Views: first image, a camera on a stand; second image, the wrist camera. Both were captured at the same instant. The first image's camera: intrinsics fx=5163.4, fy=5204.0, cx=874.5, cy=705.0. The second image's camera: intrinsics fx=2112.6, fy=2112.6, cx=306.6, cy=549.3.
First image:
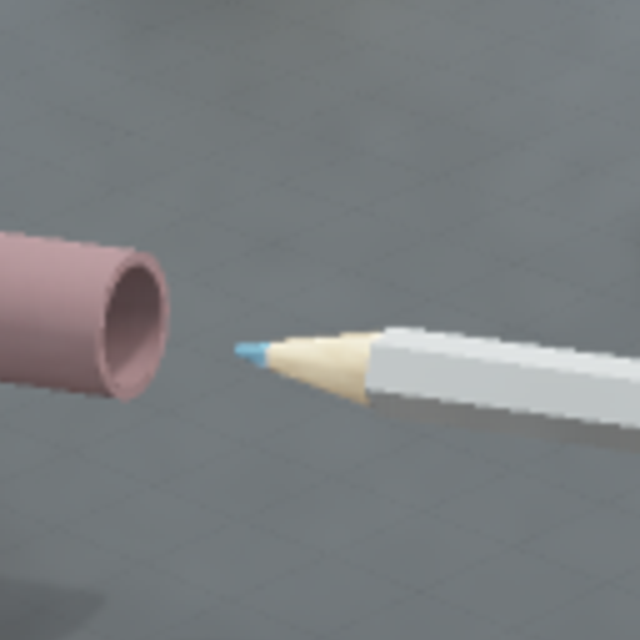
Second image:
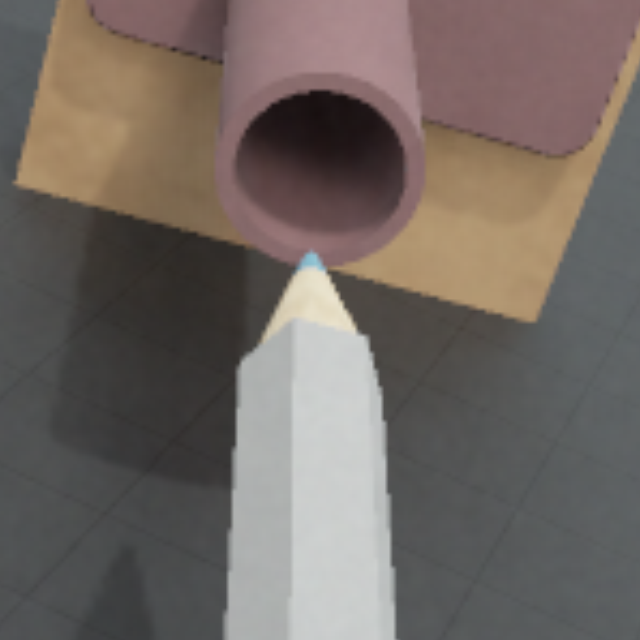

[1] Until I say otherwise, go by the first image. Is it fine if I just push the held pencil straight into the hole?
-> Yes. It's lined up and straight, so push it straight in.
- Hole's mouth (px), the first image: (133, 325)
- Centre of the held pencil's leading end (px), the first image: (236, 350)
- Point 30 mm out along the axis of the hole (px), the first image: (402, 363)
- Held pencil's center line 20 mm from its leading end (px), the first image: (417, 376)
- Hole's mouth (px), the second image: (320, 172)
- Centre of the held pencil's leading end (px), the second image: (310, 258)
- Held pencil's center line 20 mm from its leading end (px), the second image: (311, 412)
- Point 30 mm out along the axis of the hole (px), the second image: (322, 386)
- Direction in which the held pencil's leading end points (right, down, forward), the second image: [0.00, -0.57, 0.82]
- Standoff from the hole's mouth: 11.8 mm
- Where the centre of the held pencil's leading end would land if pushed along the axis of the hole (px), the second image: (310, 182)
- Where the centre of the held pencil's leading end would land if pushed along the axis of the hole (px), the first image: (132, 336)
